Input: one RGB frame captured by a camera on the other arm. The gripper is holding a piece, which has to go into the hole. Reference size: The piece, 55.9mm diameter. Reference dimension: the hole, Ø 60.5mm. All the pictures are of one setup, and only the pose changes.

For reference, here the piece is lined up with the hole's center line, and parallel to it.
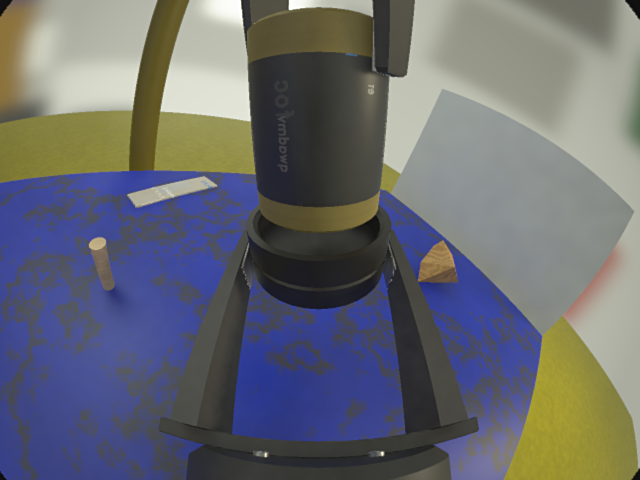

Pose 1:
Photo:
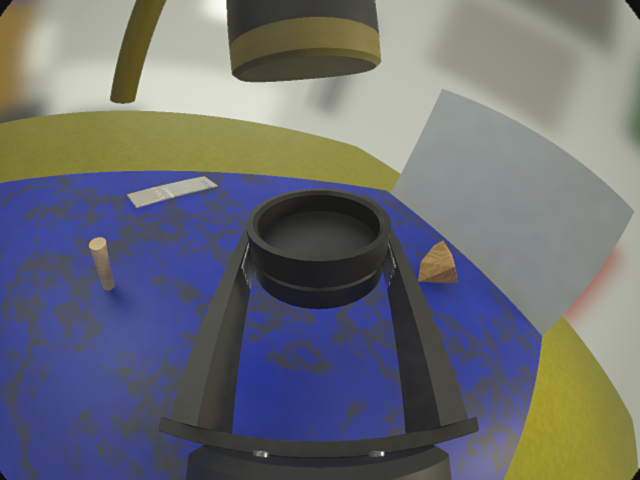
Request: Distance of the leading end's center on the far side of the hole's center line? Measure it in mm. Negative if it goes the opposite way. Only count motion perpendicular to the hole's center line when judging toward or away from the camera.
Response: -5.6

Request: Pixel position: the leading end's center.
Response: (306, 70)

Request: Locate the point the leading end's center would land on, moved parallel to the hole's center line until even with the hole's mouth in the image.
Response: (309, 221)

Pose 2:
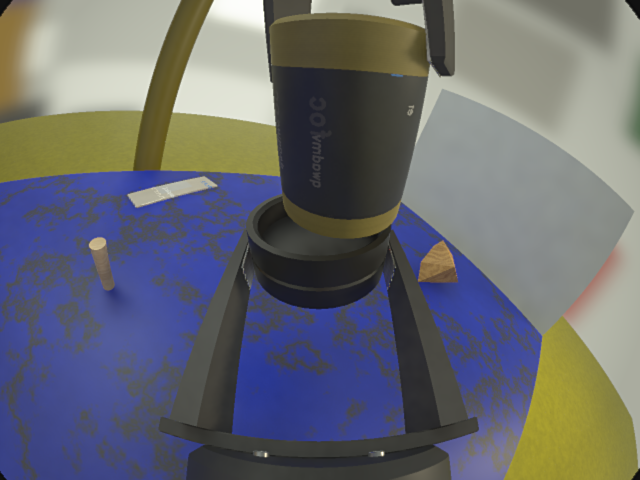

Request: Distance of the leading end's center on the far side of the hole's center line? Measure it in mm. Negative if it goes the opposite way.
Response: +3.5

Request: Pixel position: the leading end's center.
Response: (341, 200)

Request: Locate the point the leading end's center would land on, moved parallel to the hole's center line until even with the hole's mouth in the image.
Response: (340, 212)

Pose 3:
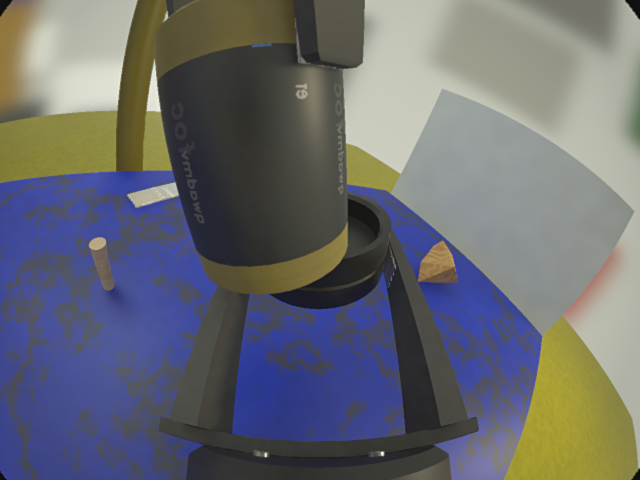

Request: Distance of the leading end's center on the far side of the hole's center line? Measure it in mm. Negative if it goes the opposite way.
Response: -28.4

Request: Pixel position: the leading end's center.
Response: (274, 247)

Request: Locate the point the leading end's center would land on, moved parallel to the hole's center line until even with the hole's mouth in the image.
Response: (274, 252)
